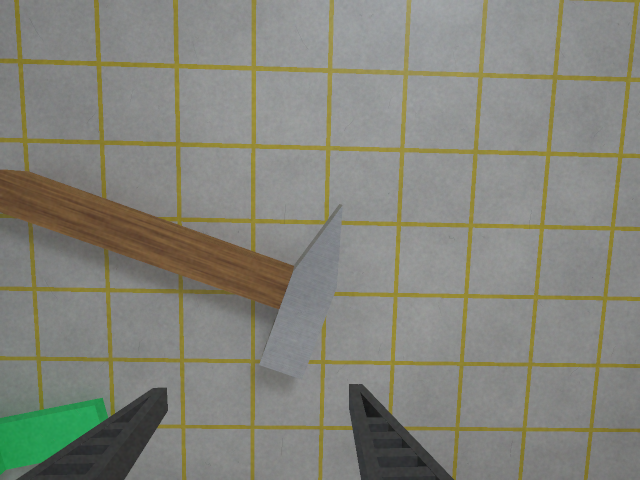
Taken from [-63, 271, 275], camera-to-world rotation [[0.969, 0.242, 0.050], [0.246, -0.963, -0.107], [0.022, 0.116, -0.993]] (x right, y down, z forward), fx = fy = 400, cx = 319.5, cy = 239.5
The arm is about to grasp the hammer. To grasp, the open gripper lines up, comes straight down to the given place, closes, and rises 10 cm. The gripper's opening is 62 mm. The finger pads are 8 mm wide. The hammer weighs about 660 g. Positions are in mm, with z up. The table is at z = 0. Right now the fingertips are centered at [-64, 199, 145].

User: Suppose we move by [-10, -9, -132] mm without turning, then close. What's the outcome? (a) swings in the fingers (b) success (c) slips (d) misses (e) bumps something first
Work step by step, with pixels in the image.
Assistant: Open fingertips: [220, 307] and [313, 306]
Their height above the table: 13 mm
Way in: a finger hits the hammer at [320, 307].
Answer: e
